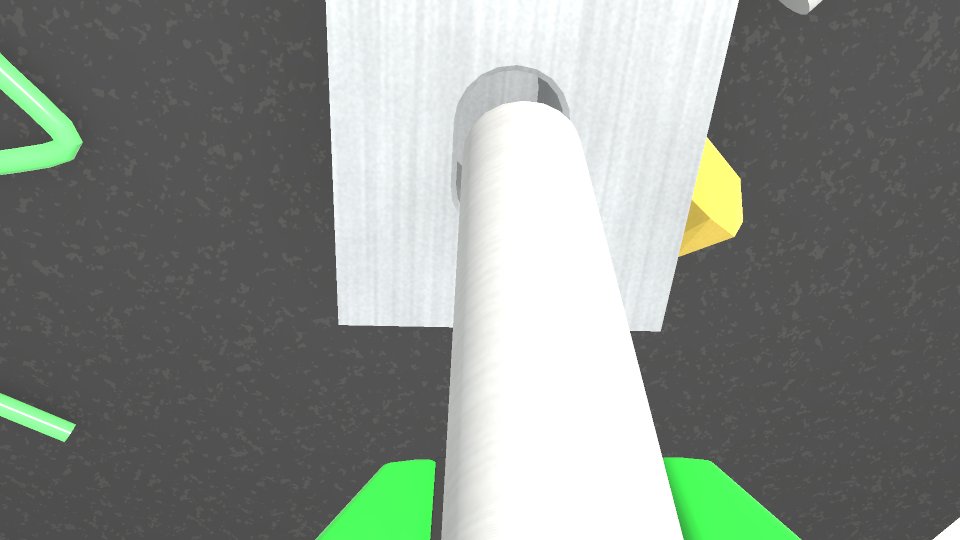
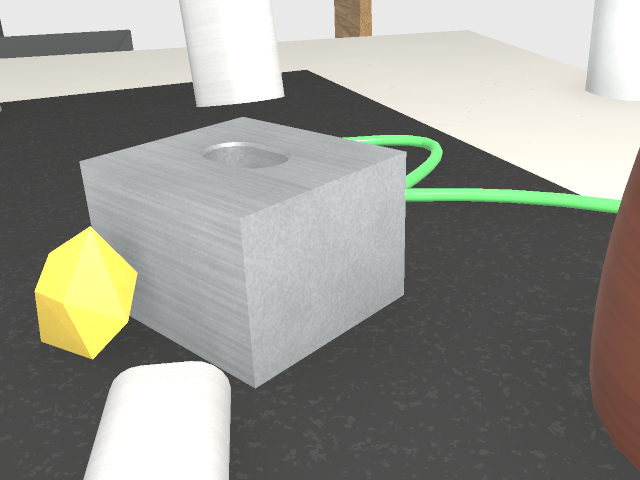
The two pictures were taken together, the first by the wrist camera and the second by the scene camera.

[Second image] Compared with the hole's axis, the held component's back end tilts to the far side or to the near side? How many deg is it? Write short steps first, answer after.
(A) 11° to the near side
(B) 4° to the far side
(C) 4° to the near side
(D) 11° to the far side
If it were straight, the held component would be seen about 77° from end-on
It's seen about 88° from end-on
Its back end leans 88 - 77 = 11° to the far side, so its tip points to the near side
Answer: D
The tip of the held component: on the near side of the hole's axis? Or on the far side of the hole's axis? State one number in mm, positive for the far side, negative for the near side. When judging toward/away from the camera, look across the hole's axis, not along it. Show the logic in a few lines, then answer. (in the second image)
The second image: tip at [240, 101], hole at [244, 154]
The first image: tip at [521, 189], hole at [509, 157]
Let g be the gap along the axis, d the offset away from the second image's camera, and s the offset to the right in the second image
s ≈ -0.1 mm
In the second image it looks 15.1 mm out along the axis: 0.96 g + 0.29 d = 15.1
In the first image it looks 0.1 mm across the axis (right is positive): -0.9 d - 0.44 s = 0.1
Solving: g = 15.7 mm, d = -0.1 mm
Answer: -0.1
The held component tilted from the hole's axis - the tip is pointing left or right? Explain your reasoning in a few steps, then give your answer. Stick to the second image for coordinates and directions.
Tip at [240, 101]
20 mm back along its center line: [229, 29]
If it were straight, that would be at [233, 29]
The difference has a component of 5.0 px left
At about 3.62 px/mm, that's 5.0 / 3.62 = 1.4 mm
Its back end leans asin(1.4 / 20) = 4° that way, so its tip points right
Answer: Right
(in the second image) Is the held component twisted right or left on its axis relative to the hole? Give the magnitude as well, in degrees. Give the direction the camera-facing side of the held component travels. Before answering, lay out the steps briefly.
Across its tip, its midline runs from [206, 104] to [276, 98]
Matched to the hole, that would run from [210, 104] to [272, 98]
So it's rolled about 5° right
Answer: Right, 5°
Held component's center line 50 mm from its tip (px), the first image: [546, 477]
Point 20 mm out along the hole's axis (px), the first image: [524, 200]
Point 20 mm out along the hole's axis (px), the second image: [239, 86]
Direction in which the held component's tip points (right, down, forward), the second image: [0.12, 0.96, 0.25]
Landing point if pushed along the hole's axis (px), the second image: [244, 154]
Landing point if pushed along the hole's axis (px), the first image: [509, 157]
